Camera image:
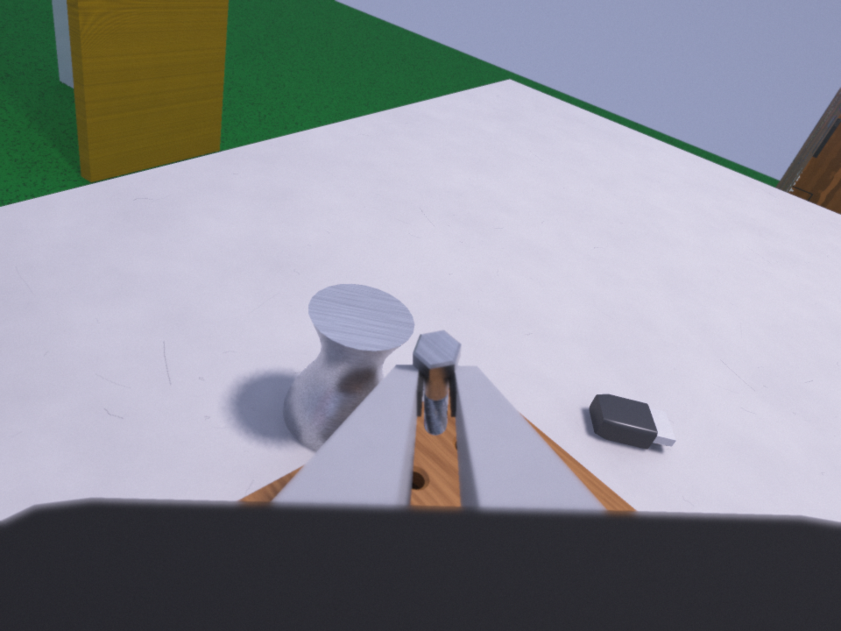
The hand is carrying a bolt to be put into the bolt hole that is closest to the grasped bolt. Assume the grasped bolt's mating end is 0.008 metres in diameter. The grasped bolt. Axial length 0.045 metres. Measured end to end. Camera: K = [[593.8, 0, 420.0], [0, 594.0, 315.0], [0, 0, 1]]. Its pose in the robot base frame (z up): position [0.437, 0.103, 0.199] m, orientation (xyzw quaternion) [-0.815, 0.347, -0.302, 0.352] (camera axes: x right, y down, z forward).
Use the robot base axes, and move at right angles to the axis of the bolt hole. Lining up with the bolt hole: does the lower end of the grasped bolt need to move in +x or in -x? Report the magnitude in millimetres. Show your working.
Move right ≈ -0.1 mm, along [0.34, -0.94, 0.00]
Move away from the camera ≈ -0.9 mm, along [0.94, 0.34, 0.00]
x: -0.1 × 0.34 + -0.9 × 0.94 = -0.9 mm
Final answer: 0.9 mm -x

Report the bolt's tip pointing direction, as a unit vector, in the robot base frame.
[0.35, -0.05, -0.93]

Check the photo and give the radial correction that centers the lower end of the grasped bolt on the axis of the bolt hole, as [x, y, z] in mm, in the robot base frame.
[-0.8, -0.2, 0.0]

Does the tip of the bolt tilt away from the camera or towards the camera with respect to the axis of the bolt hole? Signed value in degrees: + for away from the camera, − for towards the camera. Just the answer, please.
+19

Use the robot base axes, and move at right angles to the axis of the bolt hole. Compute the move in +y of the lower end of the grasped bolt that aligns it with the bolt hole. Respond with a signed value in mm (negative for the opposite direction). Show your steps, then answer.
Move right ≈ -0.1 mm, along [0.34, -0.94, 0.00]
Move away from the camera ≈ -0.9 mm, along [0.94, 0.34, 0.00]
y: -0.1 × -0.94 + -0.9 × 0.34 = -0.2 mm
Final answer: -0.2

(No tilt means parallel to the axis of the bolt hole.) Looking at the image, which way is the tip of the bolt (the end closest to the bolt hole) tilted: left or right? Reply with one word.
right

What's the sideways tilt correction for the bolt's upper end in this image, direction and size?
Right, 10°

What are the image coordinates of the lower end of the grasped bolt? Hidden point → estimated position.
[435, 425]

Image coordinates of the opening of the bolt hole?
[415, 477]

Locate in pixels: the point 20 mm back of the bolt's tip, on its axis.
[436, 394]

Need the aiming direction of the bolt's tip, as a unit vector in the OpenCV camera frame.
[0.01, 0.63, 0.77]

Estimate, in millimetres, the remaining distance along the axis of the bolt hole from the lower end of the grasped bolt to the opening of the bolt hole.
27.5 mm

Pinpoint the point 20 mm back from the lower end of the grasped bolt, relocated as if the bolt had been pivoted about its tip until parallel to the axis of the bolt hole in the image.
[451, 383]

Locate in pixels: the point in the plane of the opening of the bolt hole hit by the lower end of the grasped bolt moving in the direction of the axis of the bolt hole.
[415, 476]
